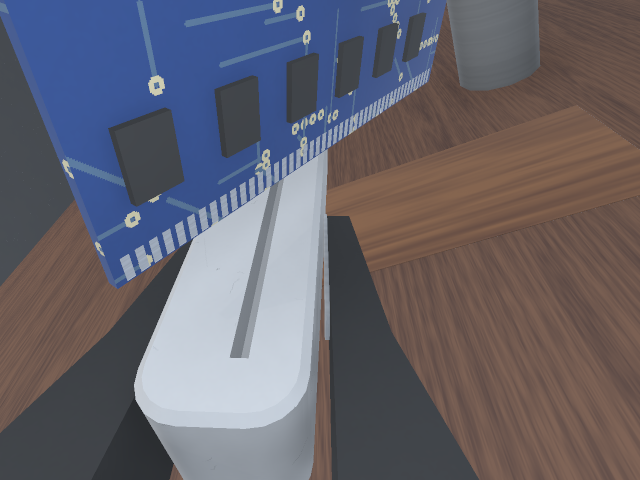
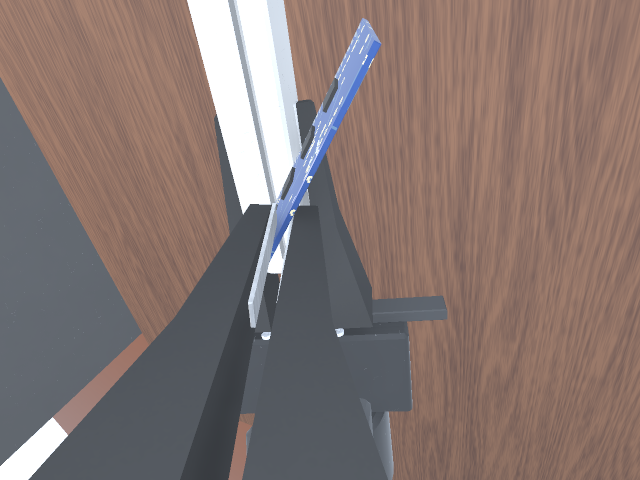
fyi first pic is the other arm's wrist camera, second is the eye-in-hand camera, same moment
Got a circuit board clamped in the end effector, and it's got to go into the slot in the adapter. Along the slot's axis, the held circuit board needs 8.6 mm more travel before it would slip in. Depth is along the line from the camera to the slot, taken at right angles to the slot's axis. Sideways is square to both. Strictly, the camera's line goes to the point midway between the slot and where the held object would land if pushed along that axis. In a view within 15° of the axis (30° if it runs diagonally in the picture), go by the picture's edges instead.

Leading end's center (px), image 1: (331, 143)
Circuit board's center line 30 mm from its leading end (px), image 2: (284, 218)
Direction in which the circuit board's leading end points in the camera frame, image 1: [-0.05, 0.76, 0.65]
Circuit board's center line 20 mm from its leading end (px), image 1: (339, 33)
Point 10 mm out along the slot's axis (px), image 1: (277, 124)
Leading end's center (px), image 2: (293, 169)
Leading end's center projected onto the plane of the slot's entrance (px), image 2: (296, 158)
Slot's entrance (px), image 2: (262, 146)

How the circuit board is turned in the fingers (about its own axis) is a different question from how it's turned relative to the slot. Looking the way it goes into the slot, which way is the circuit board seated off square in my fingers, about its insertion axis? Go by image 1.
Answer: Clockwise

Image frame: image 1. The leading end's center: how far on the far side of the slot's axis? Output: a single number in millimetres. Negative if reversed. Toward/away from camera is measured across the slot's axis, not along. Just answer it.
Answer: -6

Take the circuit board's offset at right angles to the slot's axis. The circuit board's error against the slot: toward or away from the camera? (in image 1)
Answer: Toward
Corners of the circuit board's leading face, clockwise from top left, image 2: (358, 27), (363, 29), (248, 268), (244, 266)

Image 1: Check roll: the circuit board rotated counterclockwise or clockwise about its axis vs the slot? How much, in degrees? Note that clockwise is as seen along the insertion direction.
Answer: Clockwise, 32°

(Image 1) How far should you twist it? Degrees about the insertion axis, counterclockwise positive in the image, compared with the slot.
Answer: +32
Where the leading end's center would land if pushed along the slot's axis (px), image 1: (330, 181)

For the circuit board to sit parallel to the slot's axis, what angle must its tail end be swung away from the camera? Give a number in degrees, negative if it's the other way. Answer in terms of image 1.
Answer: 0

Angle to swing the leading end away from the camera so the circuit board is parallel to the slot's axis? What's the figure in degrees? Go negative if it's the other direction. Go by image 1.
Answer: 0
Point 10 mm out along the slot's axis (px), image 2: (256, 158)
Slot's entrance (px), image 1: (280, 167)

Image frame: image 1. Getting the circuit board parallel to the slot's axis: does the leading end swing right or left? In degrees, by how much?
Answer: Right, 3°

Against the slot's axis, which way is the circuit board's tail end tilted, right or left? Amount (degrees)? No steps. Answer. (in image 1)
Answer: Right, 3°
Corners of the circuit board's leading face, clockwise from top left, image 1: (127, 272), (419, 83), (424, 84), (135, 278)
